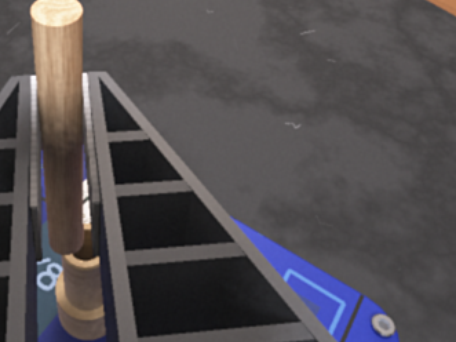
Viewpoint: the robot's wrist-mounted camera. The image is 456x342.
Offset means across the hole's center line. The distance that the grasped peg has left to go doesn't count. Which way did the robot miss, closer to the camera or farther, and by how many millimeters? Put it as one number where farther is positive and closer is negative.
-2 mm
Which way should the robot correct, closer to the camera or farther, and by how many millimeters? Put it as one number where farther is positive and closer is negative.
+2 mm
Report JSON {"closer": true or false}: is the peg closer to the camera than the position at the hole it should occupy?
{"closer": true}
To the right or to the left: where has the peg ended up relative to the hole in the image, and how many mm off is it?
To the left, 4 mm
